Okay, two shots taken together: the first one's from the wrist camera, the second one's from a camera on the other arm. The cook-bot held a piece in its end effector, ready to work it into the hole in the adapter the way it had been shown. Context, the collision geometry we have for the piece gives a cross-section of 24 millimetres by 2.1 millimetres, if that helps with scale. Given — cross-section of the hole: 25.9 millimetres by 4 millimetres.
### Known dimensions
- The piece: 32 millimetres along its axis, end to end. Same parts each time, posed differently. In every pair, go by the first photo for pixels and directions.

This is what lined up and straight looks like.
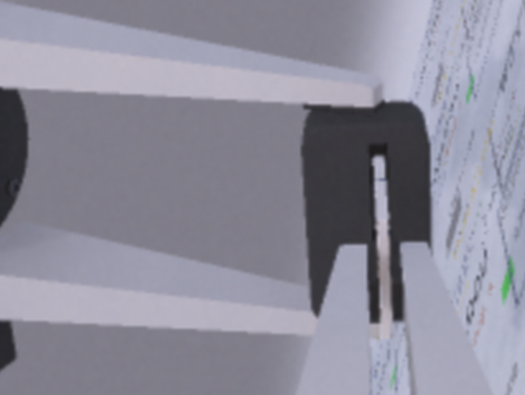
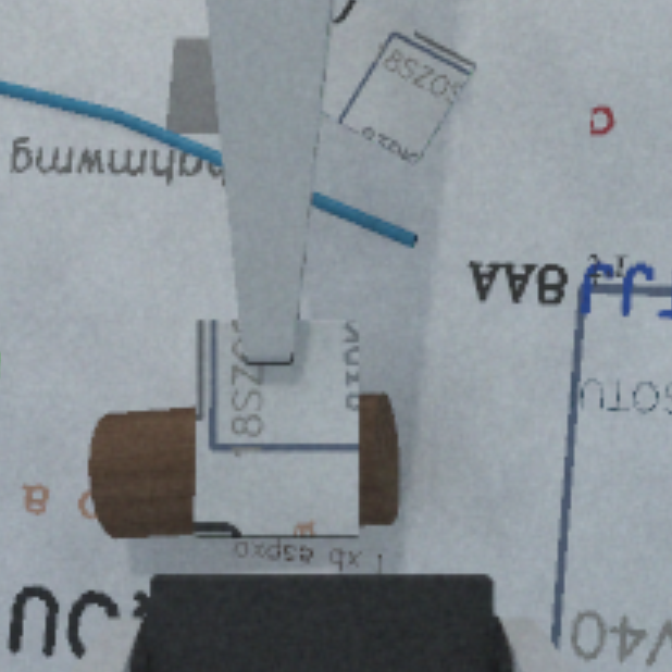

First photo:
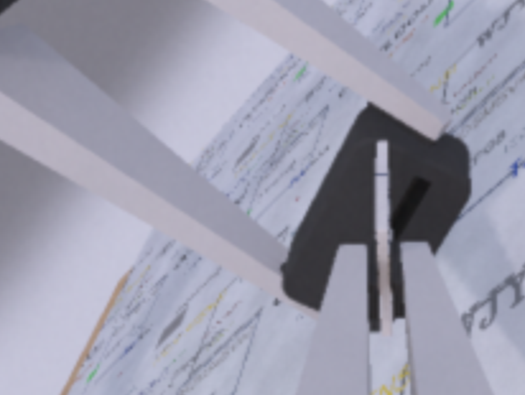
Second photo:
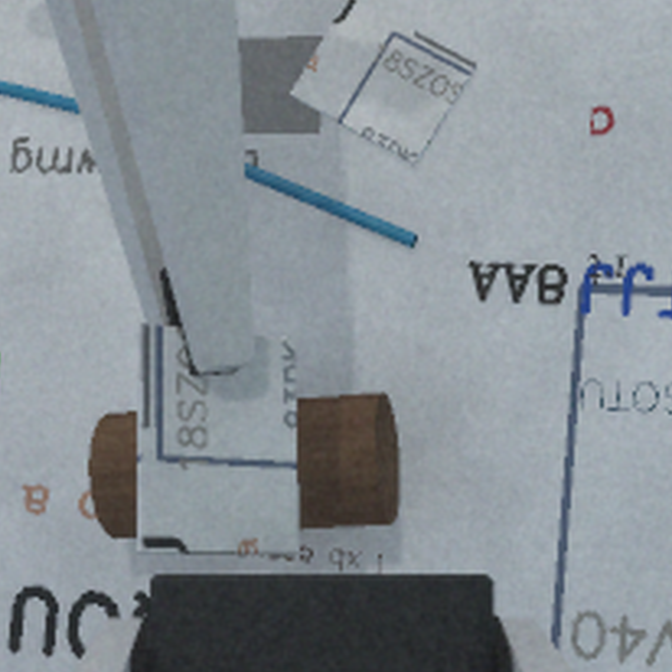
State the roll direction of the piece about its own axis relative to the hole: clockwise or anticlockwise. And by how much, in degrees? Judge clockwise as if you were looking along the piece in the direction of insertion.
anticlockwise, 27°
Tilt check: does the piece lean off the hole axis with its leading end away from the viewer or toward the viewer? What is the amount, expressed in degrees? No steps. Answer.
0°
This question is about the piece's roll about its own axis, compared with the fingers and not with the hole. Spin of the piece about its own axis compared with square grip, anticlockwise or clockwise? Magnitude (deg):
0°
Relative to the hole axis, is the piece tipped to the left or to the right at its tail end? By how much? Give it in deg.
right, 3°
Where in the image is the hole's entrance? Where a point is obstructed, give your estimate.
(396,224)
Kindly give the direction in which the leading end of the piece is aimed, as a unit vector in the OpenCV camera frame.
[0.02, -0.46, 0.89]

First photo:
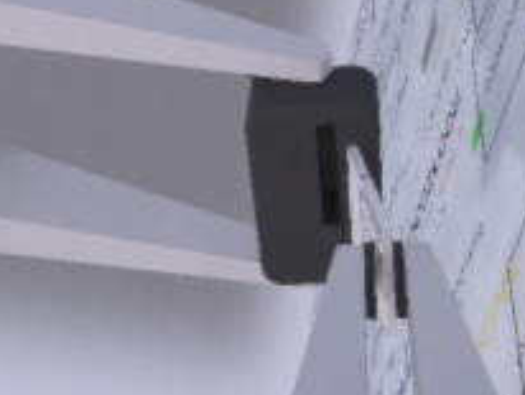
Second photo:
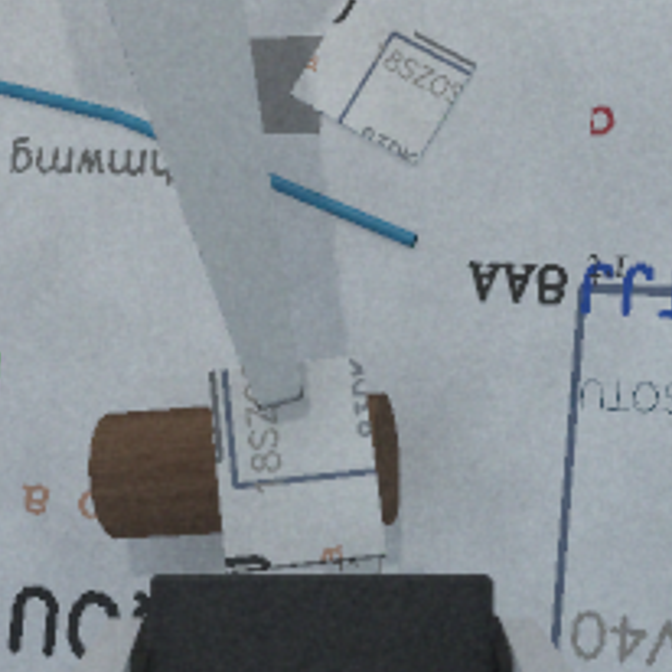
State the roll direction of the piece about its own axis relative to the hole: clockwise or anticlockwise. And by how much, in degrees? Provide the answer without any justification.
0°
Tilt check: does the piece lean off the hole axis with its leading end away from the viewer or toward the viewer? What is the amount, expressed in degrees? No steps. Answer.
away, 7°
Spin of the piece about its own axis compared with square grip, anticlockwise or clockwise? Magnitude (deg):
anticlockwise, 1°
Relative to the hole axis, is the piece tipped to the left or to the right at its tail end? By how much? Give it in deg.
right, 11°
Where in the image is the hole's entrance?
(328,176)
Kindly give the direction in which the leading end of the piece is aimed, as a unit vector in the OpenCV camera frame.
[-0.20, -0.42, 0.89]

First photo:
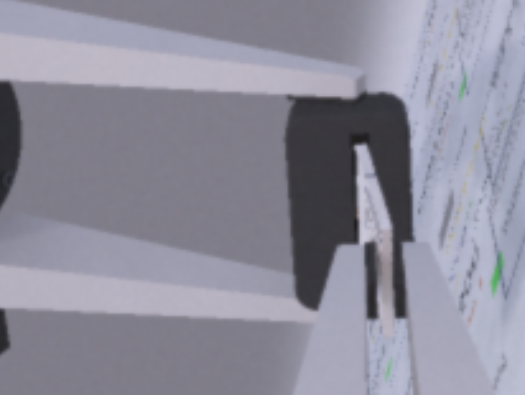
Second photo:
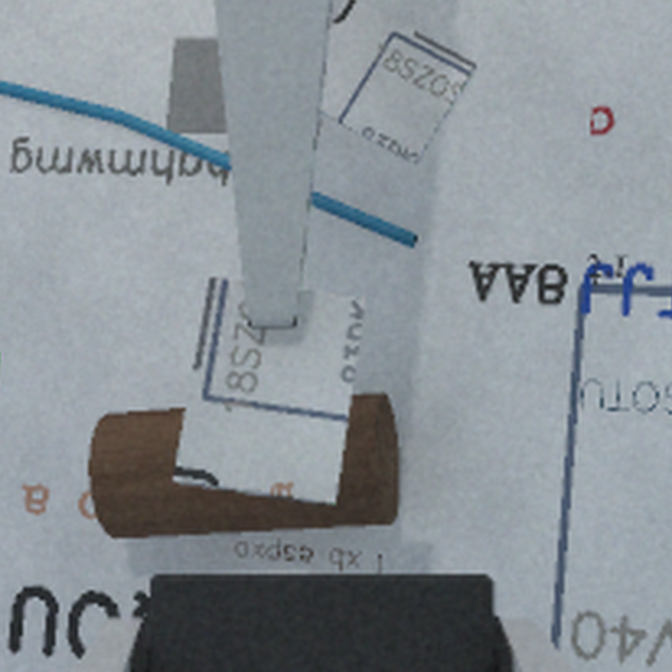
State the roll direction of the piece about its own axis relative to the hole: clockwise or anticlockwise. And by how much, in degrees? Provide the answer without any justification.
0°
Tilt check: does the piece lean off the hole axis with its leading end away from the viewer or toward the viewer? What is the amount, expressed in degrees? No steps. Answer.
toward, 8°
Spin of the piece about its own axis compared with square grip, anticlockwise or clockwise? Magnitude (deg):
clockwise, 1°
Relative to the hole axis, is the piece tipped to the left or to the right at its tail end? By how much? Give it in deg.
right, 8°
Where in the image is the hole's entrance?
(362,188)
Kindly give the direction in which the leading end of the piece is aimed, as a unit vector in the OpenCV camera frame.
[-0.14, -0.43, 0.89]
